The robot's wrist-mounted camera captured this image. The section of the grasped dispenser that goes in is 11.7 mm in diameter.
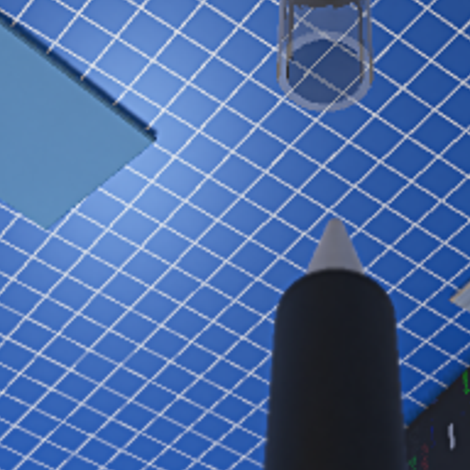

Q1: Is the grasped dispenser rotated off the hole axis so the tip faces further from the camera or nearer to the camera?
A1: further
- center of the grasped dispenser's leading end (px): [335, 225]
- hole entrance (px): [325, 72]
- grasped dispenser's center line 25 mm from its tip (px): [335, 314]
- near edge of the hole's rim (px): [324, 39]
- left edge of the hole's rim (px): [286, 72]
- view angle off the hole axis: 35°
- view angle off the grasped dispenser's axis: 27°
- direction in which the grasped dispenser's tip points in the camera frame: [0.00, -0.44, 0.90]
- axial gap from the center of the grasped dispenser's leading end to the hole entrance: 33.9 mm
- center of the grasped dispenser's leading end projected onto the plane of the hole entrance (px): [334, 88]
